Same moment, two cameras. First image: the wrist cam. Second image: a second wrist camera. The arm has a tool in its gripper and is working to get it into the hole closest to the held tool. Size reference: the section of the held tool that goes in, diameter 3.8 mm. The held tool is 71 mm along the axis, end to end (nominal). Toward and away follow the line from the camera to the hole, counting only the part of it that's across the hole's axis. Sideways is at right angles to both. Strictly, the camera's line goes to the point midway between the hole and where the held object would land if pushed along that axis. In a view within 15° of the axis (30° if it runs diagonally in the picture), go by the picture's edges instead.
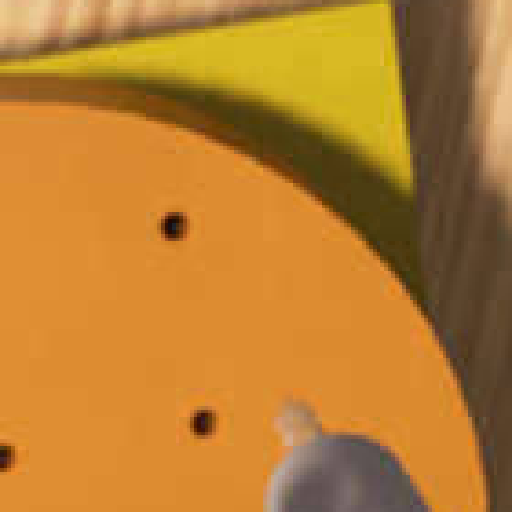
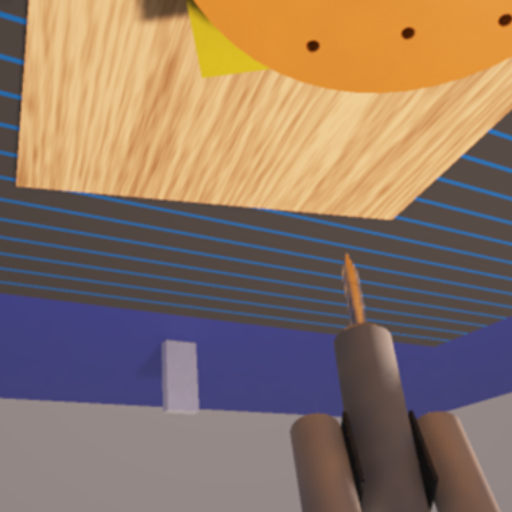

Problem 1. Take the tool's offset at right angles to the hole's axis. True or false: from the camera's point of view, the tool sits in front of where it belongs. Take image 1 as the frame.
True

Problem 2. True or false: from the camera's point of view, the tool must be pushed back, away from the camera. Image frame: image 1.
True

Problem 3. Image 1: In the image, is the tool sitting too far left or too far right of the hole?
Right

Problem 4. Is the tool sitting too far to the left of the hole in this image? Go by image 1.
No

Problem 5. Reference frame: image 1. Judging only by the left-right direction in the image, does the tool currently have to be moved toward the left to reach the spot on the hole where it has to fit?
Yes
